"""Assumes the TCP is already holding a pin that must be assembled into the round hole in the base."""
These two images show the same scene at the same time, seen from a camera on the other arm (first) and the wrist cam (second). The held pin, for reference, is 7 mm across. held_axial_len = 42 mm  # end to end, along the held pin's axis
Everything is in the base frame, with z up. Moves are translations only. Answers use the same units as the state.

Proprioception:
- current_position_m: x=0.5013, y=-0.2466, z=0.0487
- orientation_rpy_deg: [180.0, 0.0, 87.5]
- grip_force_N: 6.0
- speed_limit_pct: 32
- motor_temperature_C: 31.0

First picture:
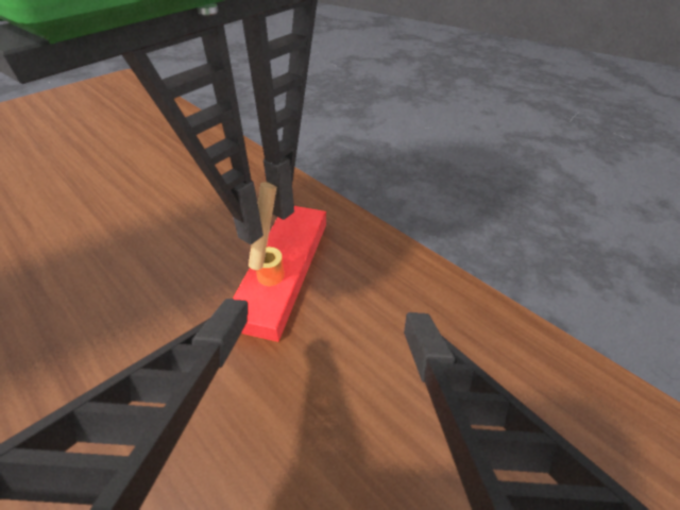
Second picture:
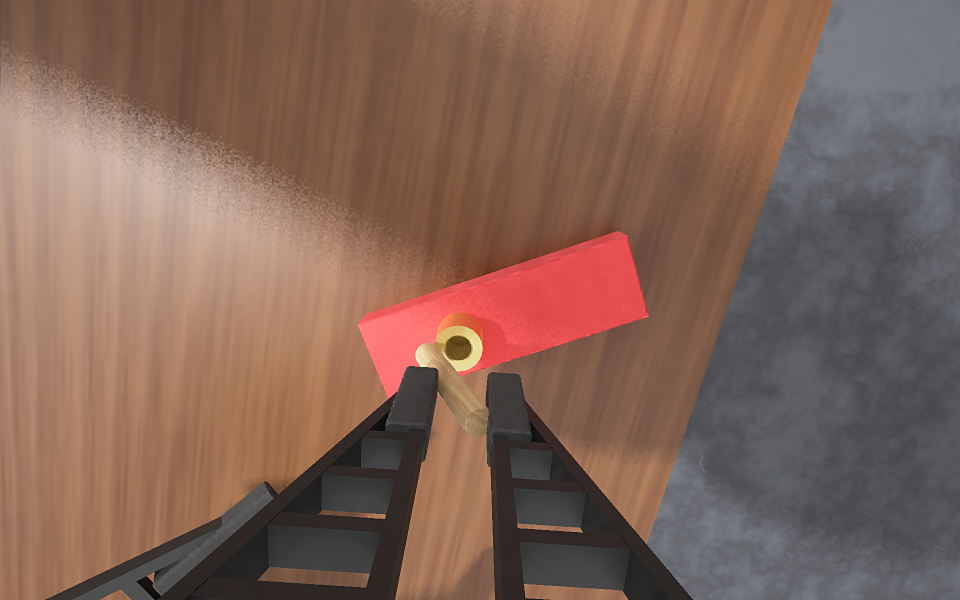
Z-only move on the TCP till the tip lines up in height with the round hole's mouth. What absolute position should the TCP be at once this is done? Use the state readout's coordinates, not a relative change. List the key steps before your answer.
Now at x=0.5013, y=-0.2466, z=0.0487
Move by x=0.0000, y=0.0000, z=-0.0025
x: 0.5013 + 0.0000 = 0.5013
y: -0.2466 + 0.0000 = -0.2466
z: 0.0487 - 0.0025 = 0.0462
=> x=0.5013, y=-0.2466, z=0.0462
